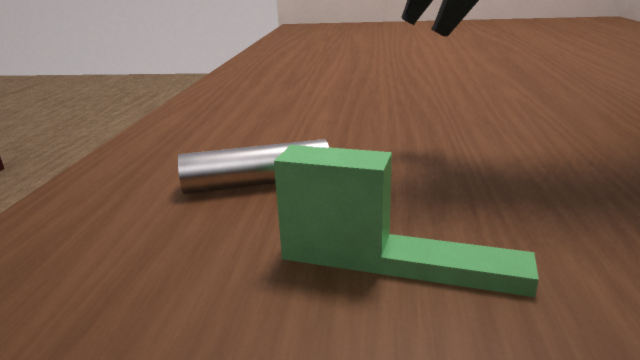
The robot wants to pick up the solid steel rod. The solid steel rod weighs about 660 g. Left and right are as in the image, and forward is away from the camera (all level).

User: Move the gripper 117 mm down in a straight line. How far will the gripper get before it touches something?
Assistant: About 108 mm
